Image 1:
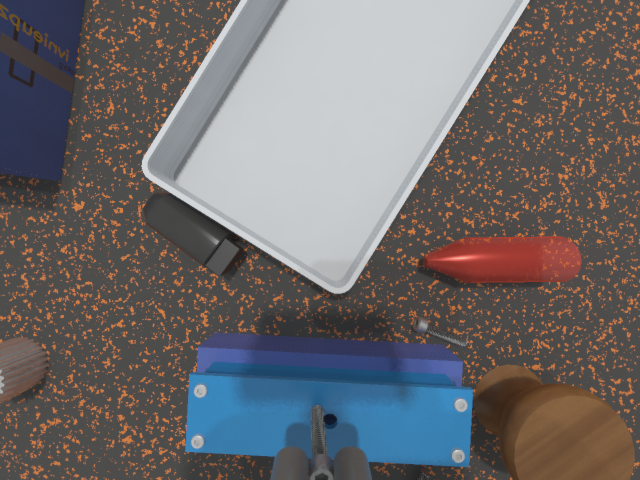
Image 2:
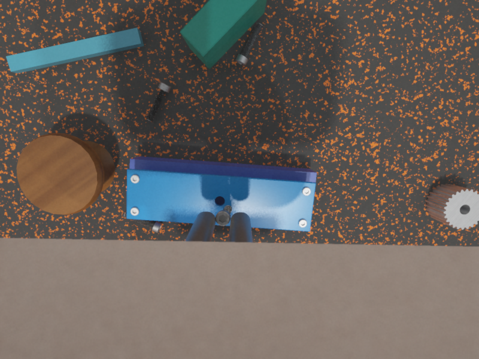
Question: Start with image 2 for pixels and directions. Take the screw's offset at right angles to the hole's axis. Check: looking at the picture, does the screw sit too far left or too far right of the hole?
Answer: Too far right
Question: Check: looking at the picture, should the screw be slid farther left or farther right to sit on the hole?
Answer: Farther left
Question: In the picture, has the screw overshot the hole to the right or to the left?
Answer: It has overshot to the right.
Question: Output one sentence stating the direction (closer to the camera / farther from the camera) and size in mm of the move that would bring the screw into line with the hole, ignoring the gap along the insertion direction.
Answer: Move it 3.7 mm closer to the camera.
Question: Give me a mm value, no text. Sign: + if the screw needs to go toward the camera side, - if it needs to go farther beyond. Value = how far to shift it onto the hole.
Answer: 3.7
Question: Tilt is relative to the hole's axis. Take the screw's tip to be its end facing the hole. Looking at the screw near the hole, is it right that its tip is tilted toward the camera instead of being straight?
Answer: No
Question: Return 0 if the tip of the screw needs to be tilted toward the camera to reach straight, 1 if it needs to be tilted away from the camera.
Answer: 0
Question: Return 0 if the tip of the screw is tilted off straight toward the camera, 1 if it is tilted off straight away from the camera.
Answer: 1
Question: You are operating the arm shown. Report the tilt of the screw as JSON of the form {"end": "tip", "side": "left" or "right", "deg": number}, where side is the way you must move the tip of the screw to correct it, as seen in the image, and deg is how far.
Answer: {"end": "tip", "side": "left", "deg": 5}
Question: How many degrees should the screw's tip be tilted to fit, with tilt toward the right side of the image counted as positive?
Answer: -5°
